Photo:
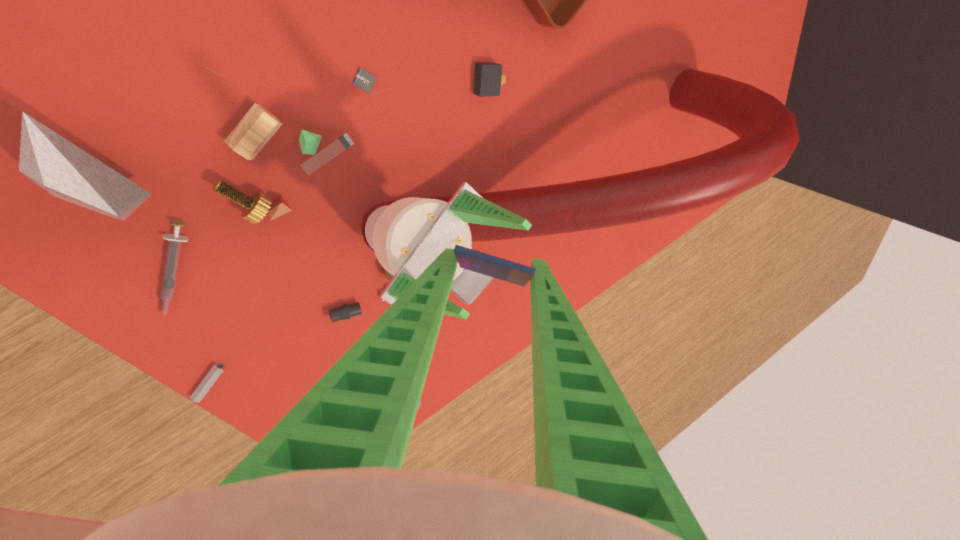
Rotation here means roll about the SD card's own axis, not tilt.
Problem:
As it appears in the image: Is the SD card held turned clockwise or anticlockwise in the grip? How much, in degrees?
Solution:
10 deg clockwise
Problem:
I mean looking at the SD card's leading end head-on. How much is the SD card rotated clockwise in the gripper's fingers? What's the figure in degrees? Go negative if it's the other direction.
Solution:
-10
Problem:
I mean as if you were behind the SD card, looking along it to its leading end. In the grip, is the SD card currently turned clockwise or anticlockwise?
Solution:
Clockwise
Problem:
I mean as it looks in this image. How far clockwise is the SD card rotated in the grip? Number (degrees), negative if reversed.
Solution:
10
